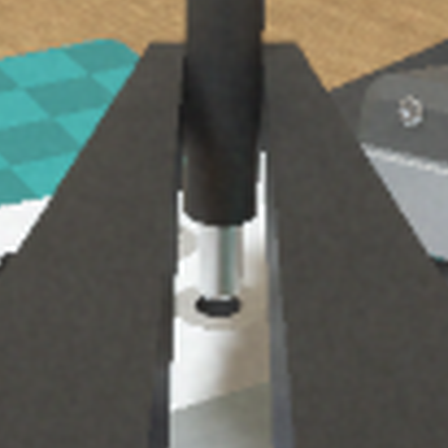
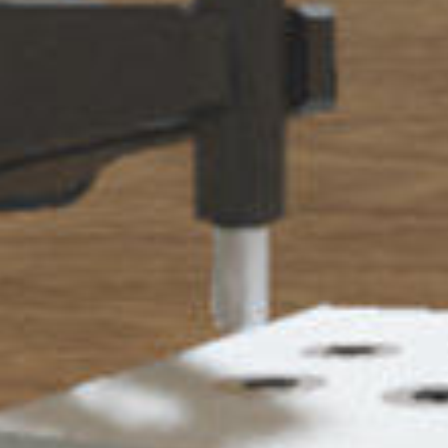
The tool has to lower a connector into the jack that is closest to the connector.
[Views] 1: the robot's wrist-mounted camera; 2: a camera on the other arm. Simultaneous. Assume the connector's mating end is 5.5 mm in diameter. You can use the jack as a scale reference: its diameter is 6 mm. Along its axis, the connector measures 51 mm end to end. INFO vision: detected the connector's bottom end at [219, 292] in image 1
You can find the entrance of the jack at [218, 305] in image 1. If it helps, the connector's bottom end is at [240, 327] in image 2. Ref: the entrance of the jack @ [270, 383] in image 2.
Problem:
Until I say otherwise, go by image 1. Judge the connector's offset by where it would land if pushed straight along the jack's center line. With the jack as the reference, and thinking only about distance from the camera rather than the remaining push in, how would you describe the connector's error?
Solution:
Closer to the camera than the target
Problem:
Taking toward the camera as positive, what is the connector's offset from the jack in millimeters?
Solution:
4.7 mm
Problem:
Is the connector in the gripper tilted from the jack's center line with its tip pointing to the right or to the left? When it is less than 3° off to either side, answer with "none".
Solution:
none
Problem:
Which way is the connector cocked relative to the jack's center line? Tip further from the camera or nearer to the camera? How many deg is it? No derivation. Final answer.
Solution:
5° nearer
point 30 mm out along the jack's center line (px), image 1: [219, 92]
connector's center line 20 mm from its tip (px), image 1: [222, 142]
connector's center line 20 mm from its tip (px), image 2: [240, 125]
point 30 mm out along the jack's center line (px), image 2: [258, 70]
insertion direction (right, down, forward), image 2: [0.03, 0.99, 0.13]
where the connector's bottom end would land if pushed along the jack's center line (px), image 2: [242, 377]
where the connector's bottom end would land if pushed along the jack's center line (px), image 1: [219, 326]
